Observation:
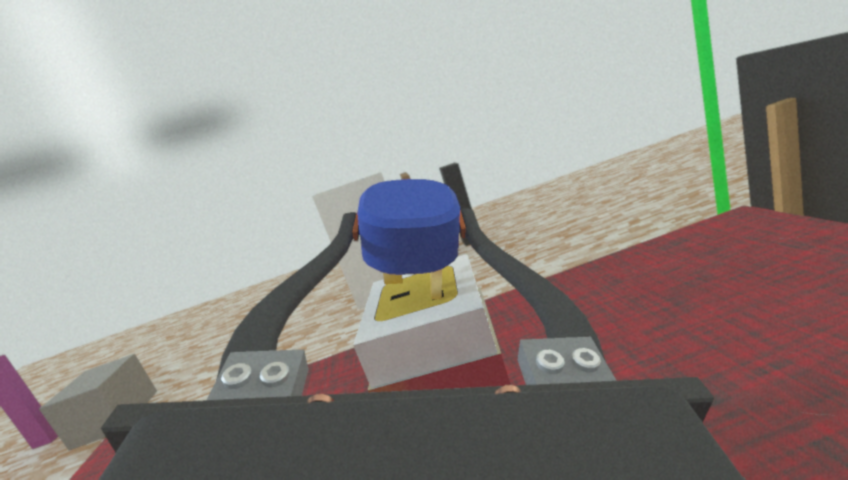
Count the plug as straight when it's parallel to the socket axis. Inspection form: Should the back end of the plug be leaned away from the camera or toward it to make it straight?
The back end should be leaned 15.3° away from the camera.

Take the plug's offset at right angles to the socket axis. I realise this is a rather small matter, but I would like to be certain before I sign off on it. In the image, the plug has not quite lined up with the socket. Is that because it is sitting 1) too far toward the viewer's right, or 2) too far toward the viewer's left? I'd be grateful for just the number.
2

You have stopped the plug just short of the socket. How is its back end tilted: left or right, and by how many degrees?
Right, 14.7°

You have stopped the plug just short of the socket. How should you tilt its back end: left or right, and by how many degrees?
Left, 14.7°

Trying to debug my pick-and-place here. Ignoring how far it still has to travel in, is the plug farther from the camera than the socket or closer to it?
Closer

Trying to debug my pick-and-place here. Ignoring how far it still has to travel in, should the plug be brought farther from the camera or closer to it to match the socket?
Farther

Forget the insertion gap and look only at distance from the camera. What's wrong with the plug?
Too close to the camera.
